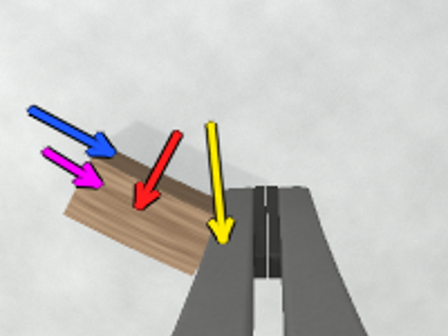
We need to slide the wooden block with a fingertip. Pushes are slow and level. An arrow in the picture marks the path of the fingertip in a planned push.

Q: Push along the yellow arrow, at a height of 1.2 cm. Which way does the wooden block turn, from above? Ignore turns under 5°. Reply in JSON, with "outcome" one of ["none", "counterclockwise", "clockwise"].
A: {"outcome": "clockwise"}
